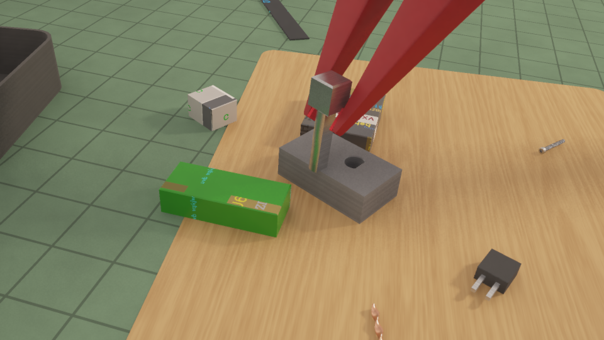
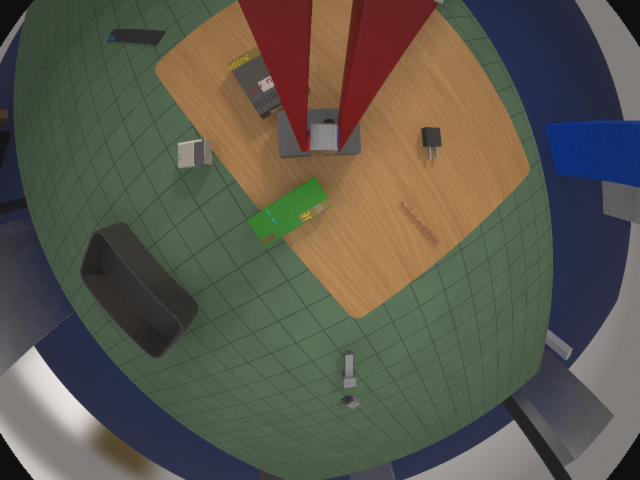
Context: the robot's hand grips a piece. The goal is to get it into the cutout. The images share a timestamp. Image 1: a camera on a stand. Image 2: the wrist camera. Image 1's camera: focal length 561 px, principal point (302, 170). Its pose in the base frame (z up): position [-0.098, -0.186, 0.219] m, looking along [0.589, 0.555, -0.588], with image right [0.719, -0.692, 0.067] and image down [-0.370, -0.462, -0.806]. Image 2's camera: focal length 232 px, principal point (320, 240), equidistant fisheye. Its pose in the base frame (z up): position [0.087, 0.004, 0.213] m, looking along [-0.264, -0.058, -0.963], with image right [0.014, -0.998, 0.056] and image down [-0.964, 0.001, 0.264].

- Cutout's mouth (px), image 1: (354, 161)
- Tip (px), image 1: (317, 167)
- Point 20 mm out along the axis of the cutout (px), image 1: (358, 134)
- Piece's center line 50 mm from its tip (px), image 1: (329, 93)
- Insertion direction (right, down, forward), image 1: [-0.07, 0.81, 0.59]
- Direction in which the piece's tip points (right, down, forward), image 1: [-0.11, 0.81, 0.57]
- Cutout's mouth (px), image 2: (329, 126)
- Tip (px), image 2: (317, 152)
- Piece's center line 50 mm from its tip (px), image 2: (323, 139)
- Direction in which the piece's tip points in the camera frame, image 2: [-0.08, -0.22, 0.97]
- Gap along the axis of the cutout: 0.4 mm
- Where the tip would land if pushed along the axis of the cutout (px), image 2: (317, 152)
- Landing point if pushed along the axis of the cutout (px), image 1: (317, 168)
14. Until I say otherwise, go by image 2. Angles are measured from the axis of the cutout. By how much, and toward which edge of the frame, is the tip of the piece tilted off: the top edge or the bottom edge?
2.8° toward the bottom edge
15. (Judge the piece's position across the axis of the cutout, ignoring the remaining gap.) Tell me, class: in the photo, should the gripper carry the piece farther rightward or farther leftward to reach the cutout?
It should carry it farther rightward.
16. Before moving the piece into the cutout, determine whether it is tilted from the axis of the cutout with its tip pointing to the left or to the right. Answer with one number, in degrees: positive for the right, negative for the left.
-1.2
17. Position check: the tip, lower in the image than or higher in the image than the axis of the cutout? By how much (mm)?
Lower, 22.5 mm
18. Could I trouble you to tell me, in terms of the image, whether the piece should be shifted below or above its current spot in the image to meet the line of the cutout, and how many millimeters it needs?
Above, 22.5 mm
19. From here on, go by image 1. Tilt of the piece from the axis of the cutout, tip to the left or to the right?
Left
